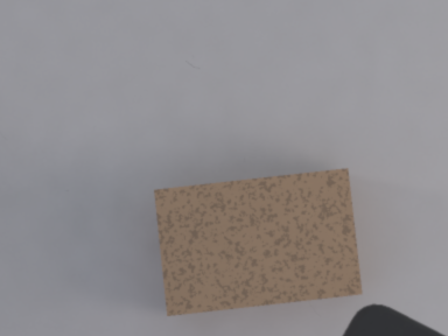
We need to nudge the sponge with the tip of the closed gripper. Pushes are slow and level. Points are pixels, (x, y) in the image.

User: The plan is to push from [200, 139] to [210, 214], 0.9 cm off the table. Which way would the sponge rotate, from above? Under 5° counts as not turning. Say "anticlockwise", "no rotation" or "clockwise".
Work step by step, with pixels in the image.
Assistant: In the image, it goes mostly down.
The center of mass is at [259, 243].
The push's line passes left of the center of mass.
Pushing down, left of the center of mass, turns it counterclockwise.
Answer: anticlockwise
